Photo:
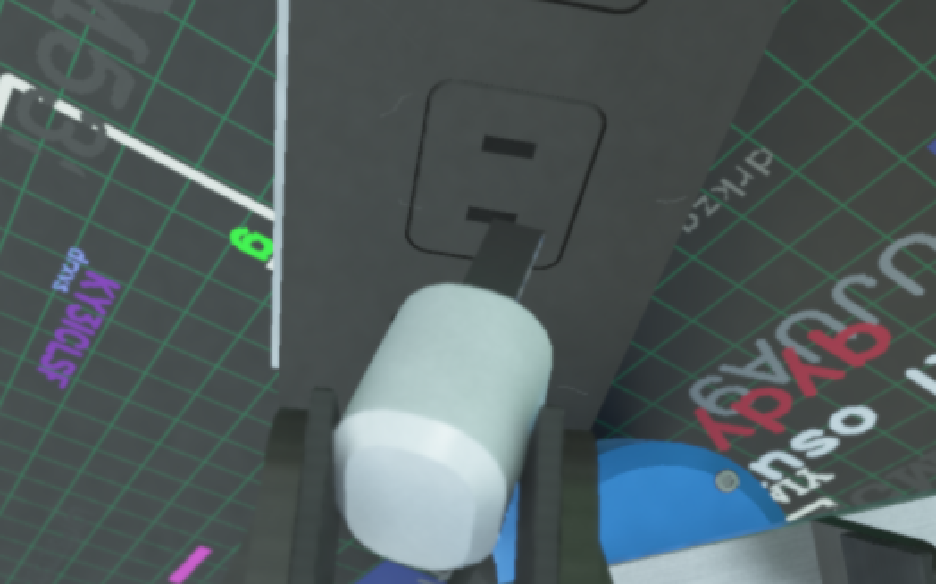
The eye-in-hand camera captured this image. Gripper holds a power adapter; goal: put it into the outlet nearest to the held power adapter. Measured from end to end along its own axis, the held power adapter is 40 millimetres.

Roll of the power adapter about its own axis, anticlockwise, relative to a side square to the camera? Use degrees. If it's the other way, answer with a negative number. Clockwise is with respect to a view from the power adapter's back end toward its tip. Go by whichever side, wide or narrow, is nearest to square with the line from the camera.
12
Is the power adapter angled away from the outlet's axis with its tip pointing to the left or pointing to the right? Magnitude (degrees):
Right, 14°
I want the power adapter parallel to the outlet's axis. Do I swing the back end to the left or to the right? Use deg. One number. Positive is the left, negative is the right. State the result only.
-14
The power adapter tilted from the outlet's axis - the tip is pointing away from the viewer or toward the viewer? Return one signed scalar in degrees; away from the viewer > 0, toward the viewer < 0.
6
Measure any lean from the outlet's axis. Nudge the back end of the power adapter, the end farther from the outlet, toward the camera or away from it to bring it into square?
Away from it
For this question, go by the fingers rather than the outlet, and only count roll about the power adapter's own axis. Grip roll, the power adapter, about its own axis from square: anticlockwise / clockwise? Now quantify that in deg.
Clockwise, 1°
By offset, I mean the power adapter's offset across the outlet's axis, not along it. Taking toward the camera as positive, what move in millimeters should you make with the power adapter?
-7 mm
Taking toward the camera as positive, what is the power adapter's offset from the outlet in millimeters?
7 mm
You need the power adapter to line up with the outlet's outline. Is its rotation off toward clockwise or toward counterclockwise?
It's off toward counterclockwise.
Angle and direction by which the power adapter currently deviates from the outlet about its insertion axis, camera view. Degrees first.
6° counterclockwise
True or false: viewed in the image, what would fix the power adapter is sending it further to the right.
False
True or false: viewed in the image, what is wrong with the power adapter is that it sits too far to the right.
True
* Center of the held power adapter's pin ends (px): [512, 270]
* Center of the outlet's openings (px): [499, 183]
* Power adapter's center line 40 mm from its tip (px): [409, 509]
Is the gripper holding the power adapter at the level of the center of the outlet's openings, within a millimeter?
No
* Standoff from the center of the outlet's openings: 26 mm
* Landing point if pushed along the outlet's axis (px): [515, 140]
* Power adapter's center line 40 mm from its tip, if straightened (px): [507, 548]
